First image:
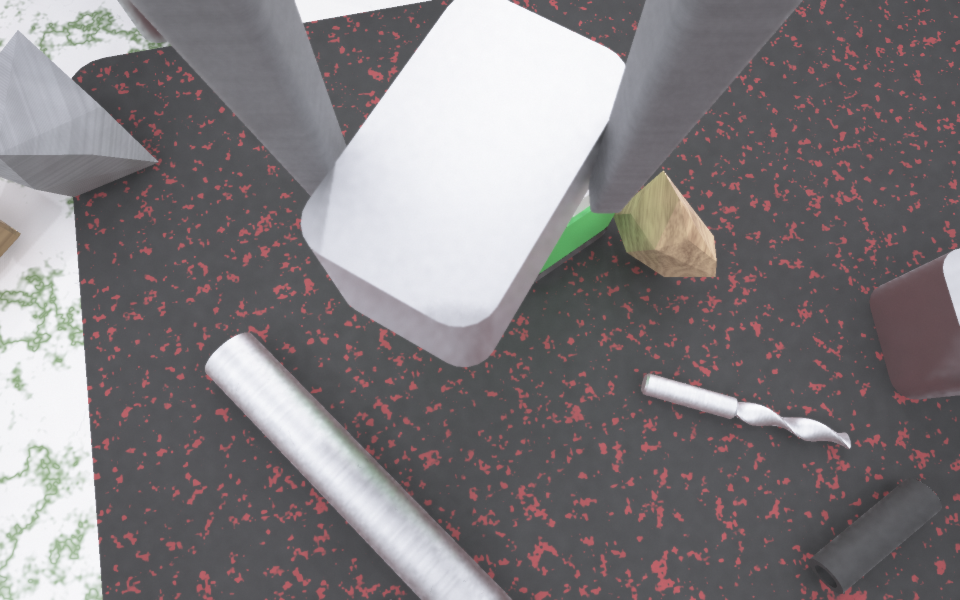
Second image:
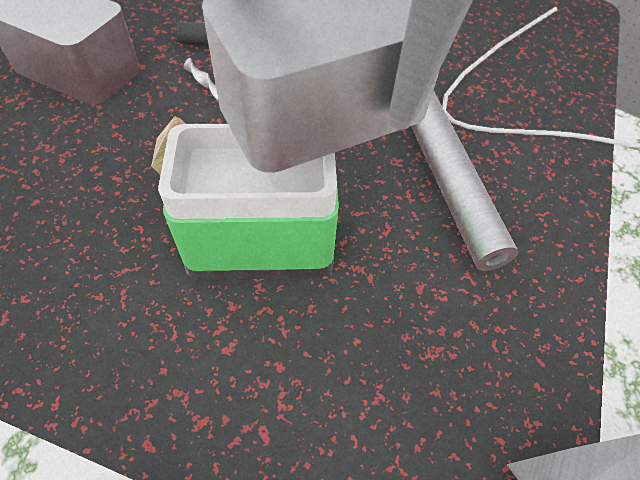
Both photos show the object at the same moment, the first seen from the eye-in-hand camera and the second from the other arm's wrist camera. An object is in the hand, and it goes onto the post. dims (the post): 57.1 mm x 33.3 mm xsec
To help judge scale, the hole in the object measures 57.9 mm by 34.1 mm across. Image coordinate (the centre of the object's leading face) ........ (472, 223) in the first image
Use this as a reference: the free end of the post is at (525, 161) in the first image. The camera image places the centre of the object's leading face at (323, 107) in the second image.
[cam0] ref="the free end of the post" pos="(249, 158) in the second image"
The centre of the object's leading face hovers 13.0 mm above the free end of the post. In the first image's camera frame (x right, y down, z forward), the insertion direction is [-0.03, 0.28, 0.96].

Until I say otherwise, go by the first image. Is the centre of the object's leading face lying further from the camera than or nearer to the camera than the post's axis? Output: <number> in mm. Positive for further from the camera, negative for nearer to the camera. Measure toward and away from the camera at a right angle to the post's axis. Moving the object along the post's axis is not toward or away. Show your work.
The first image: lower end at (472, 223), post at (525, 161)
The second image: lower end at (323, 107), post at (249, 158)
Let g be the gap along the axis, d the offset away from the first image's camera, and s the offset to the right in the first image
s ≈ -10.9 mm
In the first image it looks -15.8 mm out along the axis: 0.48 g + 0.88 d + 0.06 s = -15.8
In the second image it looks 13.9 mm out along the axis: 0.68 g - 0.46 d + 0.57 s = 13.9
Solving: g = 13.1 mm, d = -24.4 mm
=> -24.4
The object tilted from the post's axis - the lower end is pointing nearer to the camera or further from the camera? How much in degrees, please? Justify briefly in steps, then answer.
Lower end at (472, 223)
30 mm back along its center line: (470, 158)
If it were straight, that would be at (475, 160)
The difference has a component of 1.9 px further from the camera
At about 4.84 px/mm, that's 1.9 / 4.84 = 0.4 mm
Its rear end leans asin(0.4 / 30) = 1° that way, so its lower end points nearer to the camera
=> Nearer, 1°
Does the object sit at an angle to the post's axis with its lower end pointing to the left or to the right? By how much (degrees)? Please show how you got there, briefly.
Lower end at (472, 223)
30 mm back along its center line: (470, 158)
If it were straight, that would be at (475, 160)
The difference has a component of 4.9 px to the left
At about 5.35 px/mm, that's 4.9 / 5.35 = 0.9 mm
Its rear end leans asin(0.9 / 30) = 2° that way, so its lower end points to the right
=> Right, 2°
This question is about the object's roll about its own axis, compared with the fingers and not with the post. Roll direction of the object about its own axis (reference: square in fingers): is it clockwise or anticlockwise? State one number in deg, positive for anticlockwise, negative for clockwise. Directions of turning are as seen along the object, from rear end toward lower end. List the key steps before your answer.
Across its lower end, its midline runs from (402, 185) to (545, 262)
Square in the fingers, that would run from (389, 224) to (555, 221)
So it's rolled about 31° clockwise
=> -31
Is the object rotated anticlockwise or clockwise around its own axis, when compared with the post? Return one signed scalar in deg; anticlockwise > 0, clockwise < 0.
24
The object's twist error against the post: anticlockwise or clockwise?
The twist error is anticlockwise.
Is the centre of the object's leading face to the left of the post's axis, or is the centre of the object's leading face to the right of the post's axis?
Left
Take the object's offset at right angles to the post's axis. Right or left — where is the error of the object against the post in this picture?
Left
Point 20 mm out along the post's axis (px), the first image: (534, 120)
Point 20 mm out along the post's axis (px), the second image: (243, 112)
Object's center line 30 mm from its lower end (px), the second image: (328, 24)
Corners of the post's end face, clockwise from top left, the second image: (170, 124), (332, 123), (337, 196), (156, 199)
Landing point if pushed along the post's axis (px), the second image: (322, 136)
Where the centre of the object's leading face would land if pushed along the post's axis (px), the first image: (471, 243)
